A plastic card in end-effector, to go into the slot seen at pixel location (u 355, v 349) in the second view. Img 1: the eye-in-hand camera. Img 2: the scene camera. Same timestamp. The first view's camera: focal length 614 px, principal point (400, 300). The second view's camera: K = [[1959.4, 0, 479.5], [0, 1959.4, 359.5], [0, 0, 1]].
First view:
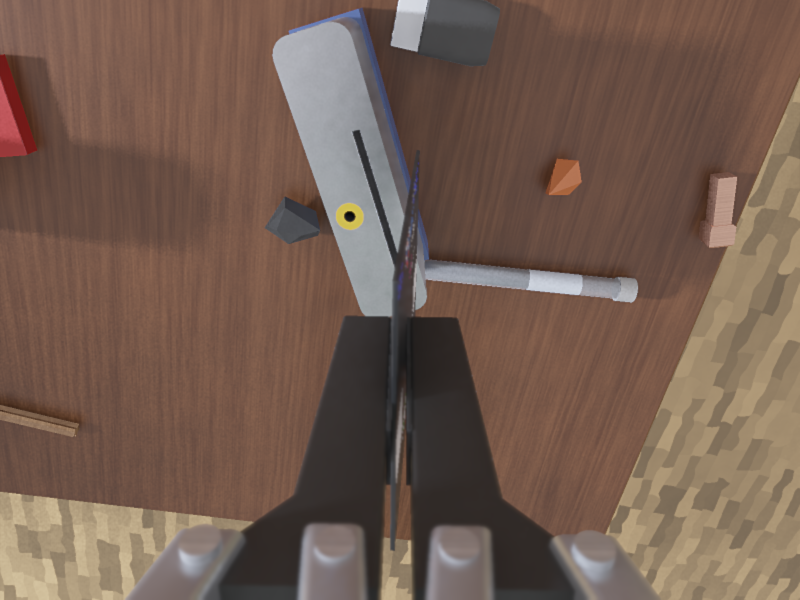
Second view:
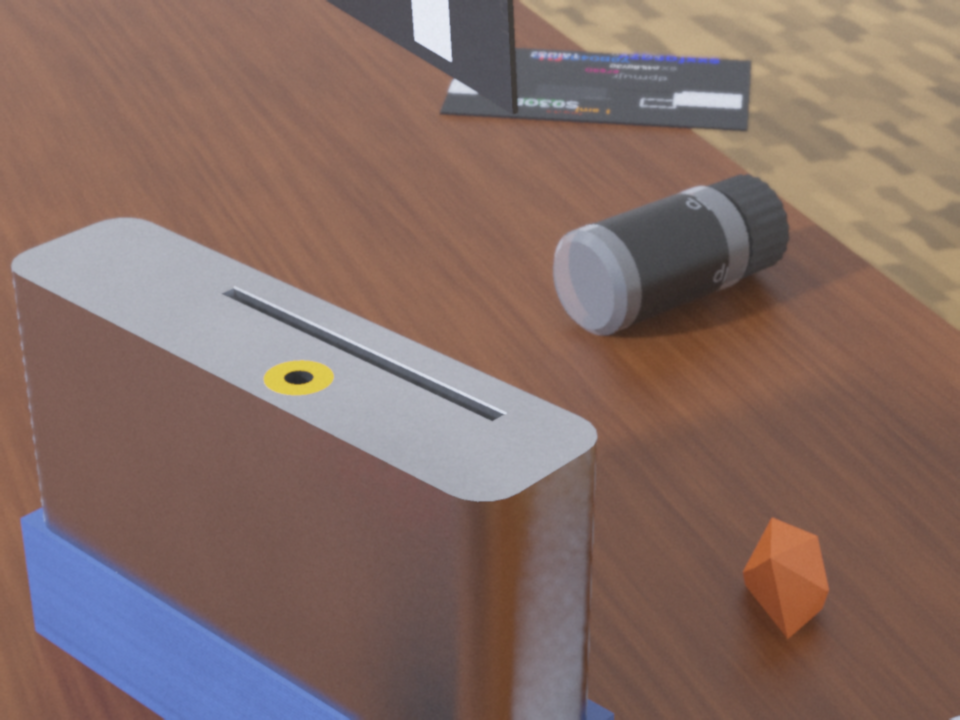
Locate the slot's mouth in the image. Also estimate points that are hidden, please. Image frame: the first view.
(379, 208)

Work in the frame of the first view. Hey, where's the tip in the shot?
(415, 244)

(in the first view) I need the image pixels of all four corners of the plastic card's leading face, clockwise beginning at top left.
(416, 155), (419, 155), (415, 322), (412, 322)

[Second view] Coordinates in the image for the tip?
(411, 51)

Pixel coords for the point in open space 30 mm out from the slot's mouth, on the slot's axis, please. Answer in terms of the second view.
(348, 158)

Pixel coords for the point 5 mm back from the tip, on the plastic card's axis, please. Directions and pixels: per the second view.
(409, 17)

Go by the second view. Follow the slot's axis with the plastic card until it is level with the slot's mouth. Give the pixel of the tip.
(416, 320)

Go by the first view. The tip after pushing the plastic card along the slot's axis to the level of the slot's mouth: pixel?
(413, 200)

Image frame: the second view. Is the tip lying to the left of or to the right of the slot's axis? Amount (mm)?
right, 9 mm

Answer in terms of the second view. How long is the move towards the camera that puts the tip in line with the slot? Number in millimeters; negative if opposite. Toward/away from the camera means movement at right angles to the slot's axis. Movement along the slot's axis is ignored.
8

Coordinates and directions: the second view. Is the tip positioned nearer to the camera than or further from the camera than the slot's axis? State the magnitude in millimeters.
further, 8 mm

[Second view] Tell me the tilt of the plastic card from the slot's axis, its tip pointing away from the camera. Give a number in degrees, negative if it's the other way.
1

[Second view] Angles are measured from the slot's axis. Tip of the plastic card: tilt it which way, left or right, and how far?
3° to the left

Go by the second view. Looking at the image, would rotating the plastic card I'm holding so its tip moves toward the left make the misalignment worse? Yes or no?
No

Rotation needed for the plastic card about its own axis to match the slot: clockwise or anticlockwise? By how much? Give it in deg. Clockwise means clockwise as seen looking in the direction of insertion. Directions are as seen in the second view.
anticlockwise, 17 deg

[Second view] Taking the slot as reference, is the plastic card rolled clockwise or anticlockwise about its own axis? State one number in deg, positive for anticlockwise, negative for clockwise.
-17

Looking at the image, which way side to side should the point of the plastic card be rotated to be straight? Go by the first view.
Left
